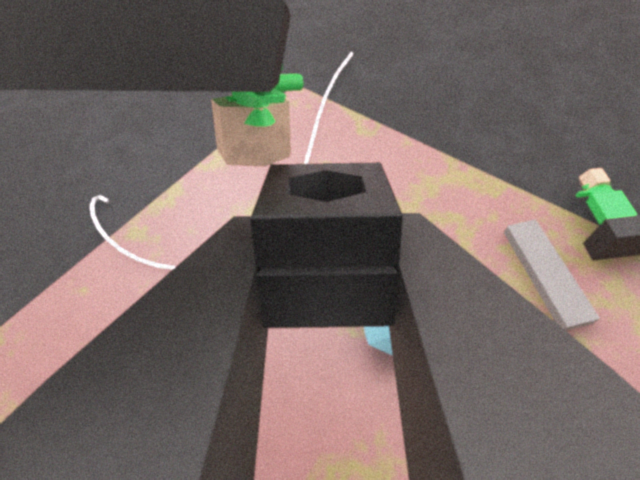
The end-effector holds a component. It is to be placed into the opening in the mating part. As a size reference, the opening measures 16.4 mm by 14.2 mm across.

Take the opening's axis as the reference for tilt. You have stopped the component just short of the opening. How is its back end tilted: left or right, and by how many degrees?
Right, 2°

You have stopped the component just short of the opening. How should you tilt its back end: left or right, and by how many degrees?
Left, 2°

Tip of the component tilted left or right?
Left

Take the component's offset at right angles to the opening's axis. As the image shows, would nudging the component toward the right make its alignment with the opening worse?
No

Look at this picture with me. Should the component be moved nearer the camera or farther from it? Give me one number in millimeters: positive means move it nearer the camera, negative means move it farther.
+15.5 mm
